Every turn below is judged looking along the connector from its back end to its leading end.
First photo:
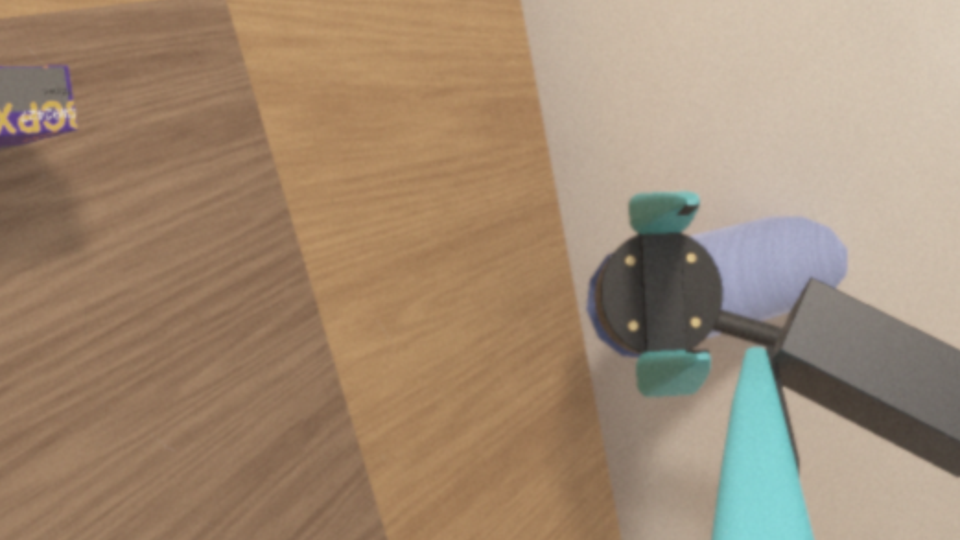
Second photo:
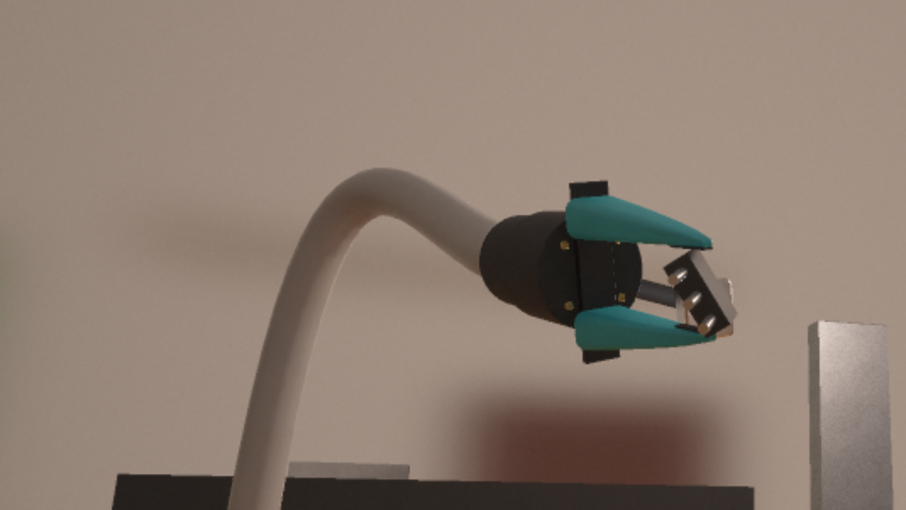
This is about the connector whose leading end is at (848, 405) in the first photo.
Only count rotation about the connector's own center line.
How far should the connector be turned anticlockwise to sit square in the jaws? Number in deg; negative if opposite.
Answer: 29
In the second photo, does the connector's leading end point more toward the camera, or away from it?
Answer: Toward
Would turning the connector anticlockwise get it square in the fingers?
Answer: Yes
